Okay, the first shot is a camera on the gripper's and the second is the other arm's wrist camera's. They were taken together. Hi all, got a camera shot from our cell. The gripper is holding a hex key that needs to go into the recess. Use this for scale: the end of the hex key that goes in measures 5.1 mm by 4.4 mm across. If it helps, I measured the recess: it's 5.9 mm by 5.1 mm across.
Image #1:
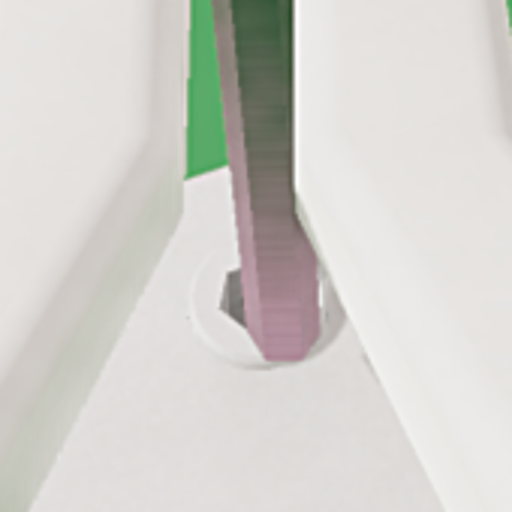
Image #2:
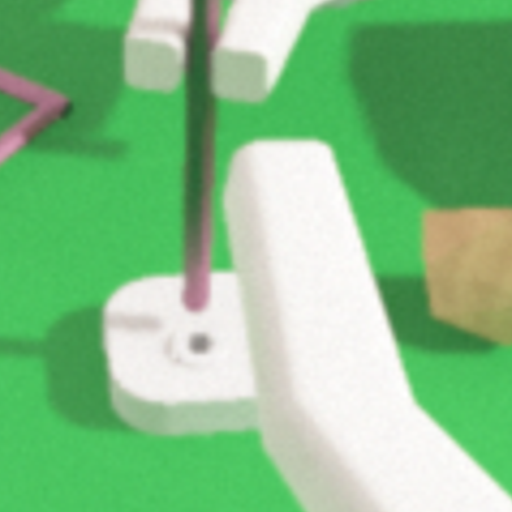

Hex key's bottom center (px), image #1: (284, 334)
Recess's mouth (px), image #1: (257, 295)
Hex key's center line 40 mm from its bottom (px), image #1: (257, 4)
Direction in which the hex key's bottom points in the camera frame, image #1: [0.02, 0.60, 0.80]
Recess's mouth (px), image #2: (199, 343)
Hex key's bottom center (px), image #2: (195, 305)
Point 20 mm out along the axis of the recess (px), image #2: (200, 262)
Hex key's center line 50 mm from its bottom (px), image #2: (201, 82)
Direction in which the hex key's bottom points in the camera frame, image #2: [0.10, 0.71, 0.69]
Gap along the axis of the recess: 4.2 mm
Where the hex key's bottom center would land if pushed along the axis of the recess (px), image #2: (195, 321)
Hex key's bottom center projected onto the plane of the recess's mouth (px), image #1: (285, 360)
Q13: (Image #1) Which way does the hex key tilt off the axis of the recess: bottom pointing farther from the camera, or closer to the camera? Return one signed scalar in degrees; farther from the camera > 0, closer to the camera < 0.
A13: -1
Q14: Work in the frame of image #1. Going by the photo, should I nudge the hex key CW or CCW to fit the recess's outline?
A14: Nudge it 20° CCW.
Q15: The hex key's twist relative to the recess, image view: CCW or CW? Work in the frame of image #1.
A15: CW
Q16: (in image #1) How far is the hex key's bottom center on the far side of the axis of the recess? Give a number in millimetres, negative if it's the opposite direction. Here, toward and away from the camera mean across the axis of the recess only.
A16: -5.1
